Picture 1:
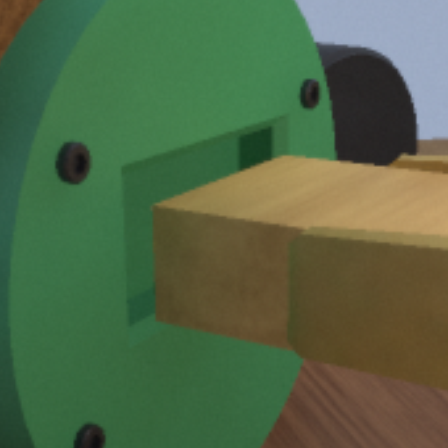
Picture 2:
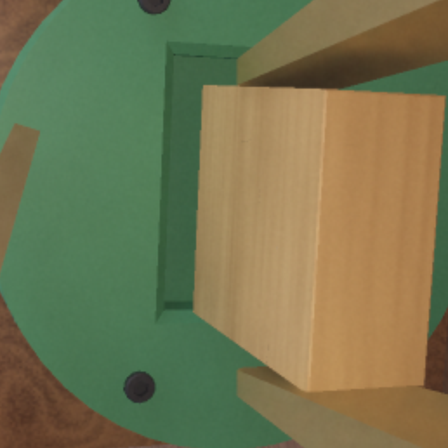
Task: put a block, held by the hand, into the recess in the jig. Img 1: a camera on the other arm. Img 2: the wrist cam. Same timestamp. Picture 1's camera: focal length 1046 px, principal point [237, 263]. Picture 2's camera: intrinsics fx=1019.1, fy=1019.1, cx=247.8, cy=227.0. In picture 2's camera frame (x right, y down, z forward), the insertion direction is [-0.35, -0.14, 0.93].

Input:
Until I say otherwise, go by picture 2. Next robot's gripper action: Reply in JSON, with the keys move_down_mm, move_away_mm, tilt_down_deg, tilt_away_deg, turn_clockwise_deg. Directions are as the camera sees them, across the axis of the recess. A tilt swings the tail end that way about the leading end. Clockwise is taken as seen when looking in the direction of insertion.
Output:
{"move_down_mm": -1.8, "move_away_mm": -1.5, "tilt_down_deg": 0, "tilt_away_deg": 0, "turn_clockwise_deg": 0}
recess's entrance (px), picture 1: [216, 219]
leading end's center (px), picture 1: [223, 231]
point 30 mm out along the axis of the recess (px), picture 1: [390, 246]
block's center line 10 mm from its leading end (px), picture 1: [279, 240]
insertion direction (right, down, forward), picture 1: [-0.86, -0.15, 0.49]
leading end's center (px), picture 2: [245, 200]
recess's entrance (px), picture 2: [235, 186]
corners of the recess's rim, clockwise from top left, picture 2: [177, 53], [302, 61], [288, 309], [166, 312]
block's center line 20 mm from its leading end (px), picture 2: [290, 215]
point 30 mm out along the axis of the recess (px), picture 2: [303, 207]
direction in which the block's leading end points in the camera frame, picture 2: [-0.35, -0.14, 0.93]
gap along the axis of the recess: 0.28 cm
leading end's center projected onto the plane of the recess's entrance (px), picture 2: [239, 198]
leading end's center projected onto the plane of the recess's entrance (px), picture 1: [209, 228]
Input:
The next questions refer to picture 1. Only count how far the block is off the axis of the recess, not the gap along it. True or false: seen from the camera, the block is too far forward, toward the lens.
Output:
True
